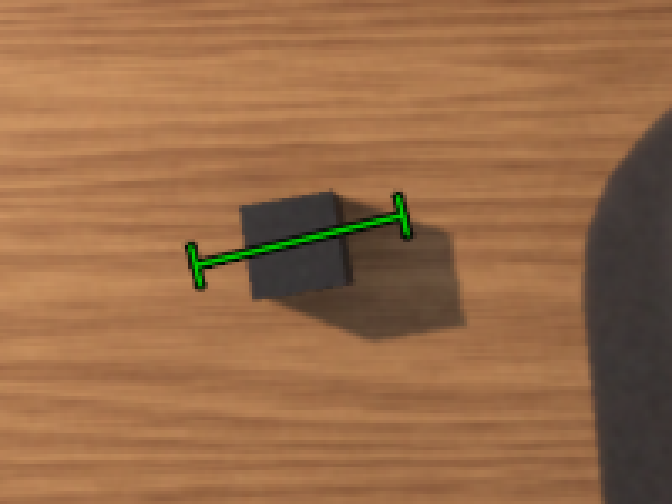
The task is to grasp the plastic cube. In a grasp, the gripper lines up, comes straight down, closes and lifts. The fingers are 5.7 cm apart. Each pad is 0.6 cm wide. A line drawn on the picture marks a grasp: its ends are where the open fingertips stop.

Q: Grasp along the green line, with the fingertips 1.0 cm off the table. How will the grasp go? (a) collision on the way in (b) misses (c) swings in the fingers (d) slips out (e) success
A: e
